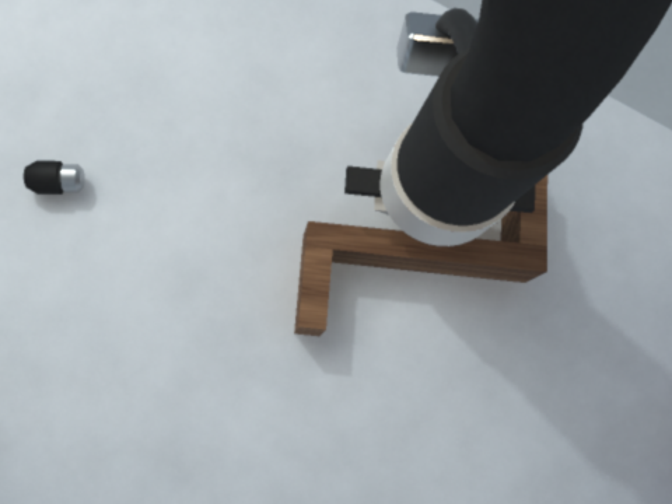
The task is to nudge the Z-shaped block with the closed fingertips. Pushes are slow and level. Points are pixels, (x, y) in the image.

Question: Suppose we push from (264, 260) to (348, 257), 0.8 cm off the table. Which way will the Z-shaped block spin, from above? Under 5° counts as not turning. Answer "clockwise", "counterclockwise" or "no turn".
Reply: no turn
